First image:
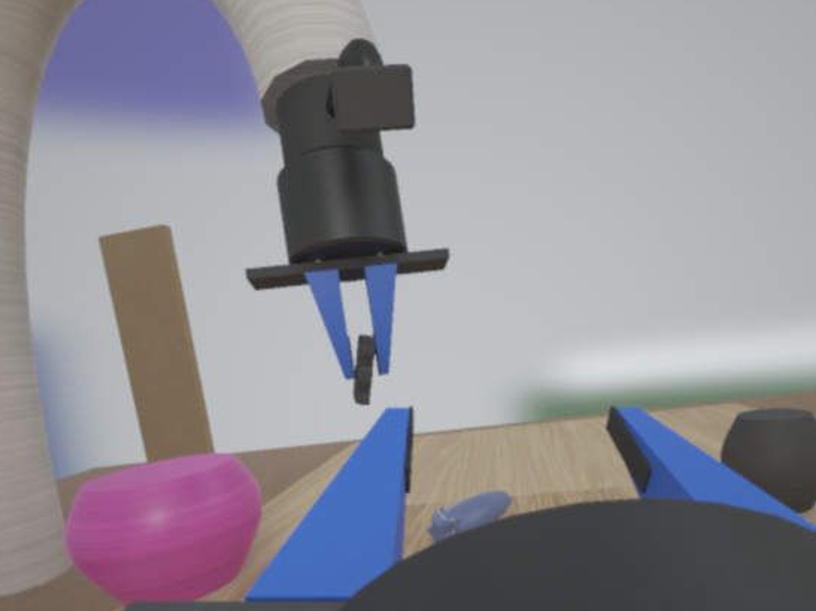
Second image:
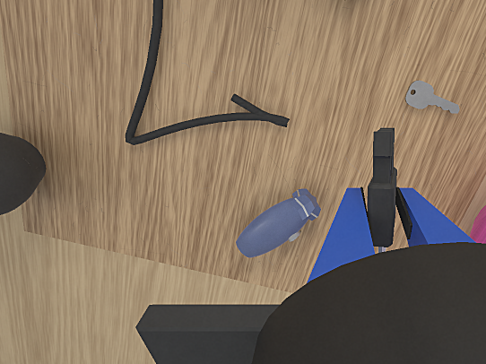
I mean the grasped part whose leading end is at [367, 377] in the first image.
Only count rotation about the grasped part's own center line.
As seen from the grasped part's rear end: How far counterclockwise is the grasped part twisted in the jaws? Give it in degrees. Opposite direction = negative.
14
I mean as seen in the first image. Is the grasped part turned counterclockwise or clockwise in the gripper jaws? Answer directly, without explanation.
Clockwise
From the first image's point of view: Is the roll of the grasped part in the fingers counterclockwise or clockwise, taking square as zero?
Clockwise
